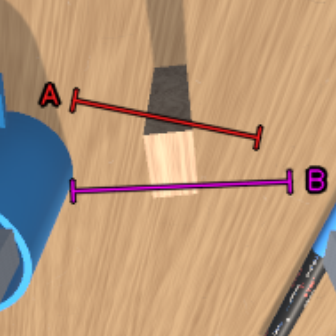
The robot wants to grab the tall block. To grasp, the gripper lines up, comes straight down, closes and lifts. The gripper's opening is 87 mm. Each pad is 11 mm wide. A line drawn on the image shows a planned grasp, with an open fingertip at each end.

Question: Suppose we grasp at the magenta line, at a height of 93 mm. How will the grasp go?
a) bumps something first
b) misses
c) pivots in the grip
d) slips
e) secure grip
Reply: e
